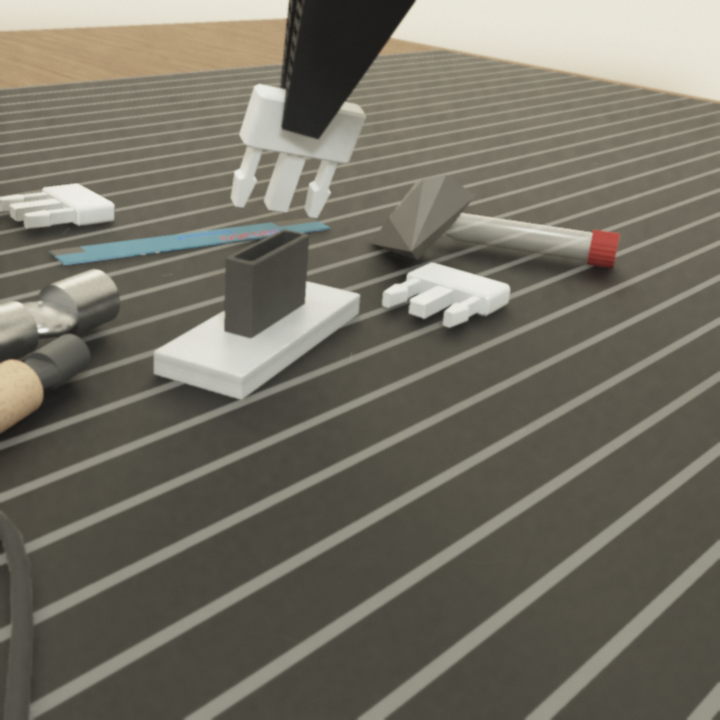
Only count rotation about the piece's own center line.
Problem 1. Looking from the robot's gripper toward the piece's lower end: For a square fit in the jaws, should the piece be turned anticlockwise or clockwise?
Clockwise
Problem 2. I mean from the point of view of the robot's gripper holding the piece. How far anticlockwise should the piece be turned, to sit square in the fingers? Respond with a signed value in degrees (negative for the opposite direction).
-13
